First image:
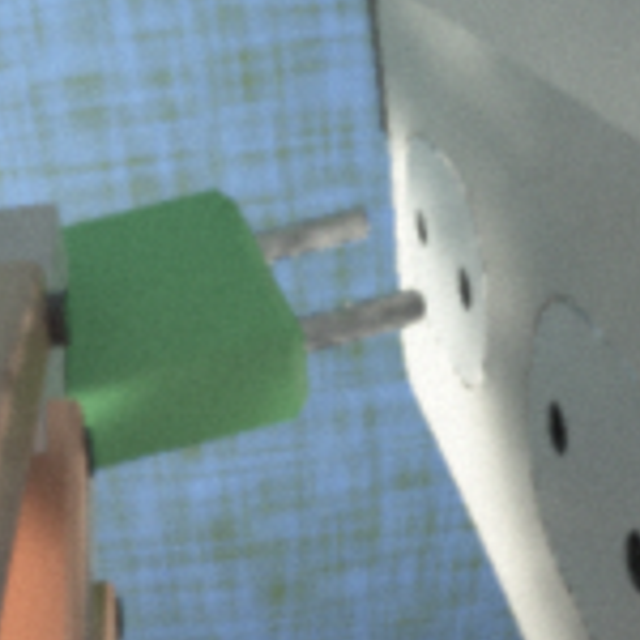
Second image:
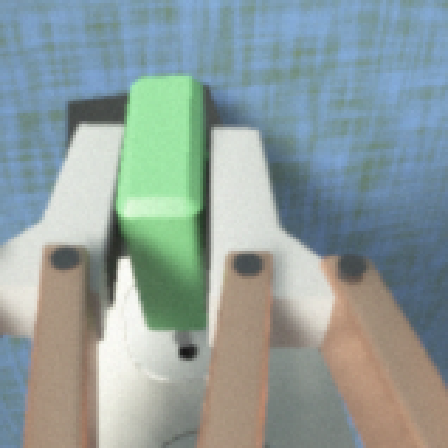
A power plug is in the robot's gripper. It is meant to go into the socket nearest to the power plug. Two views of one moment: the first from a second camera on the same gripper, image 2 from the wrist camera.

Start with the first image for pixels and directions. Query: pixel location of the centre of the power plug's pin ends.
(392, 259)

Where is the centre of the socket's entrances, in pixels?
(441, 256)

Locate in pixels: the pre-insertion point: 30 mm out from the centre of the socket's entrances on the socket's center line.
(209, 293)

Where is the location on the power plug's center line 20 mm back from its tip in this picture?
(240, 298)

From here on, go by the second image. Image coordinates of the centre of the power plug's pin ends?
(184, 305)

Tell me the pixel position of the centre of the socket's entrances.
(182, 320)

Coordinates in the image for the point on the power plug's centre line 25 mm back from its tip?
(176, 243)

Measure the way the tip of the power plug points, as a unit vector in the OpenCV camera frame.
[0.08, 0.67, 0.73]

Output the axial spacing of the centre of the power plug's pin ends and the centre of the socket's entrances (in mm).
6.6

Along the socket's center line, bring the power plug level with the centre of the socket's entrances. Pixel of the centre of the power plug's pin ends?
(185, 321)

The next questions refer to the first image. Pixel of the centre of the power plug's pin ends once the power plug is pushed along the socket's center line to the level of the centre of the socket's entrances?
(442, 252)

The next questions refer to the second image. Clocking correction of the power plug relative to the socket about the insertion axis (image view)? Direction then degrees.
CCW 11 deg

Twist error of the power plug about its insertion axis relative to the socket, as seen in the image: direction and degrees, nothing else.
clockwise 11°

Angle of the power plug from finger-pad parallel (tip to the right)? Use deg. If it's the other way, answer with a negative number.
4

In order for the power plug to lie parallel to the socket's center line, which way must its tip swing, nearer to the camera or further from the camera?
nearer

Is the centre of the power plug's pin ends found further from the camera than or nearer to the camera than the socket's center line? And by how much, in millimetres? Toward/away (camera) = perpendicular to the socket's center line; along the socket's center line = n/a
0.4 mm nearer

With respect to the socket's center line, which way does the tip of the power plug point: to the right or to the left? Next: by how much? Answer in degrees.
1° right

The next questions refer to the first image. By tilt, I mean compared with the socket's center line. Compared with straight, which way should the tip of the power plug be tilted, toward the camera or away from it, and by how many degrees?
Toward the camera, 5°
